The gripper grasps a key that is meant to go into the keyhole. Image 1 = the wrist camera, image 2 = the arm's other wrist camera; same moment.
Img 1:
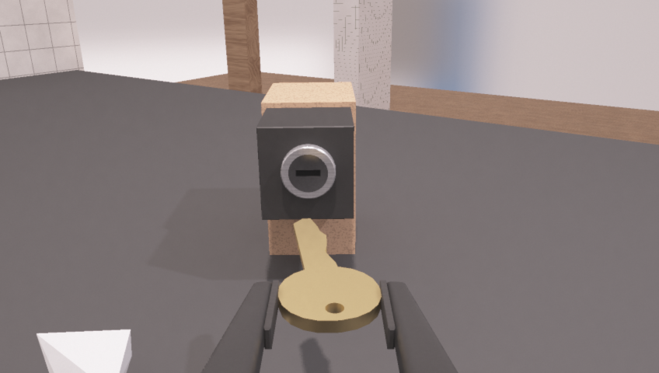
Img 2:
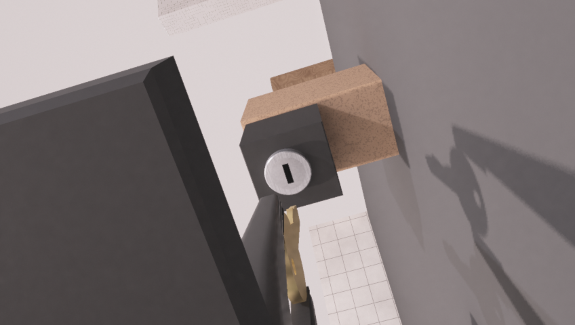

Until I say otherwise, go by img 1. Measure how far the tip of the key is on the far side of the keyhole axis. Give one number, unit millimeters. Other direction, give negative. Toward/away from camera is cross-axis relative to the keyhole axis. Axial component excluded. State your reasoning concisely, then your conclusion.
Img 1: tip at (306, 221), keyhole at (308, 173)
Img 2: tip at (294, 209), keyhole at (288, 173)
Let g be the gap along the axis, d the offset away from img 1's camera, and s the offset to the right in img 1
s ≈ 1.1 mm
In img 1 it looks 13.9 mm out along the axis: 0.32 g + 0.95 d - 0.01 s = 13.9
In img 2 it looks 12.0 mm out along the axis: 0.36 g - 0.15 d - 0.92 s = 12.0
Solving: g = 37.0 mm, d = 2.2 mm
Final answer: 2.2

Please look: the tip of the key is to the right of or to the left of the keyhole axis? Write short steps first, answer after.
Tip at (306, 221), keyhole at (308, 173)
Gap along the axis ≈ 36.6 mm
Pushed straight in, it lands at (310, 179)
Its miss has a component of 3.1 px right
Scale that way ≈ 2.84 px/mm
Offset = 3.1 / 2.84 = 1.1 mm
Final answer: Right

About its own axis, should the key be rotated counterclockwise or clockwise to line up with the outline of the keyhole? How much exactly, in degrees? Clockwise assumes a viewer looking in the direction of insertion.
Counterclockwise, 1 degree

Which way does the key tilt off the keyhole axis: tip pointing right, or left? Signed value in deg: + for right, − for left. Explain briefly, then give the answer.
Tip at (306, 221)
50 mm back along its center line: (336, 319)
If it were straight, that would be at (296, 321)
The difference has a component of 39.4 px right
At about 4.92 px/mm, that's 39.4 / 4.92 = 8.0 mm
Its rear end leans asin(8.0 / 50) = 9° that way, so its tip points left
Final answer: -9

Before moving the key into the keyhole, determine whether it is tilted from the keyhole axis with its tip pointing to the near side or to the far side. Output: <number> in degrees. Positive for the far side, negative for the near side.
1

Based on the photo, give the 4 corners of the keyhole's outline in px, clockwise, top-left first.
(295, 170), (320, 169), (320, 177), (295, 177)

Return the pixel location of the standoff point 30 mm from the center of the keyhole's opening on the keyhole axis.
(304, 205)

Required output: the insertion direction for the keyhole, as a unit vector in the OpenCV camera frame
[0.00, -0.34, 0.94]

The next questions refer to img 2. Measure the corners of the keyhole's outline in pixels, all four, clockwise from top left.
(281, 164), (288, 163), (294, 182), (288, 184)

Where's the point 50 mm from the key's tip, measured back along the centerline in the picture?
(287, 271)

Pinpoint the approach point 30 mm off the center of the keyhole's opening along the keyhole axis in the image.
(288, 204)

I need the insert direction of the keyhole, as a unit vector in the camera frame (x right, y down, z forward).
[0.00, -0.34, 0.94]

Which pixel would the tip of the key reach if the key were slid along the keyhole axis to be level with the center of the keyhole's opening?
(293, 170)

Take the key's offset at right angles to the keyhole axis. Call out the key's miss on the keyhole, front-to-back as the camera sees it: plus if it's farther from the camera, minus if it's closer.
-1.4 mm

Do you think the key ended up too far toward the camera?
Yes
